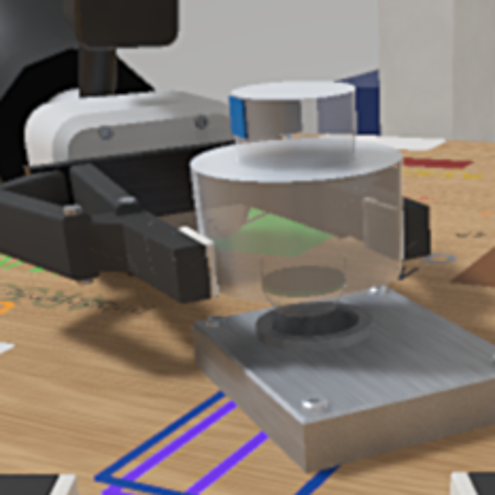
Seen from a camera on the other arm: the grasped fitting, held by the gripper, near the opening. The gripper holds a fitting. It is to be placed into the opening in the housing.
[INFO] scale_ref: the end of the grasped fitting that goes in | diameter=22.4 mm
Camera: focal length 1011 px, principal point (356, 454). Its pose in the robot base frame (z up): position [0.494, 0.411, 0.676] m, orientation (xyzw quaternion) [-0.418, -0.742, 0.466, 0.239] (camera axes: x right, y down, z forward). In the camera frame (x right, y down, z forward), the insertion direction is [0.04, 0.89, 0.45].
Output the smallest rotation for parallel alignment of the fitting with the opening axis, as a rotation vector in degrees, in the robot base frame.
[1, 0, 0]
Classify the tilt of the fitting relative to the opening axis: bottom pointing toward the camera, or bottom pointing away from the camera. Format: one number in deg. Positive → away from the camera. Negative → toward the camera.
+1
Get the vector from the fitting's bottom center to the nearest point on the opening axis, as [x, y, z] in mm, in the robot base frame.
[-2.0, 1.2, 0.0]
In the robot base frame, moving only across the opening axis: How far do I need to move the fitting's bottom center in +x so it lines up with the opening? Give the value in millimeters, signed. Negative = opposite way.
-2
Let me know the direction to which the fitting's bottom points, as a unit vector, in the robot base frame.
[0.00, -0.01, -1.00]
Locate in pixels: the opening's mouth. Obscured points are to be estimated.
(314, 320)
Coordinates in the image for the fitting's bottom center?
(305, 306)
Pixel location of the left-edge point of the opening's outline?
(271, 322)
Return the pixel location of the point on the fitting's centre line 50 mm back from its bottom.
(294, 111)
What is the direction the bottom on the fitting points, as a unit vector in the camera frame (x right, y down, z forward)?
[0.03, 0.89, 0.46]
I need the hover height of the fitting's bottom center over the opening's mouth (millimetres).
4 mm
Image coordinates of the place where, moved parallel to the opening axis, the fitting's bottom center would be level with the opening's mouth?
(306, 322)
